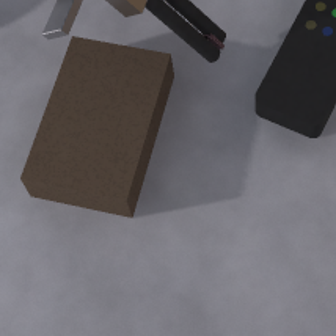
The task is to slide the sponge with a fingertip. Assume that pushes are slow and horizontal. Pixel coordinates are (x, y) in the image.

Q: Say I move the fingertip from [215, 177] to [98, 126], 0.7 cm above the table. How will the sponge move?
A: It slides along with almost no turn.
